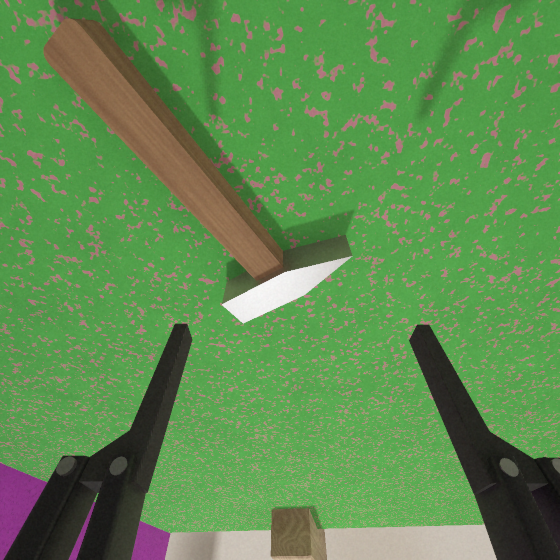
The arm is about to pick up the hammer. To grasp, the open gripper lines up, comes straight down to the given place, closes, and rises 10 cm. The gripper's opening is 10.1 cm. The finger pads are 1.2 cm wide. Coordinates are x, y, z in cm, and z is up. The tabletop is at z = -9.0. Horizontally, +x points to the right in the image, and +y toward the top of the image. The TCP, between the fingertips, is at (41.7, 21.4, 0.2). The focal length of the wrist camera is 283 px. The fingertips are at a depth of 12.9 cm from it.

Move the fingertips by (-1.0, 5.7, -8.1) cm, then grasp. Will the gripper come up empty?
Yes
